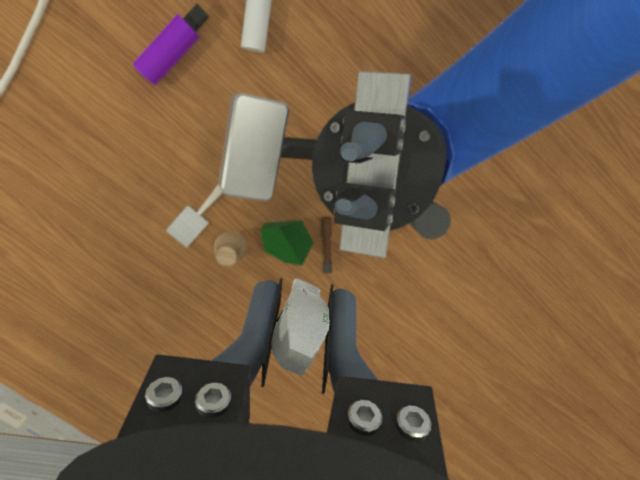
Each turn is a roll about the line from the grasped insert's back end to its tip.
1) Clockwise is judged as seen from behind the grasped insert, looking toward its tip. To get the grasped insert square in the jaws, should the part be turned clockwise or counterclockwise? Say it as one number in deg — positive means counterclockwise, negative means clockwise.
19
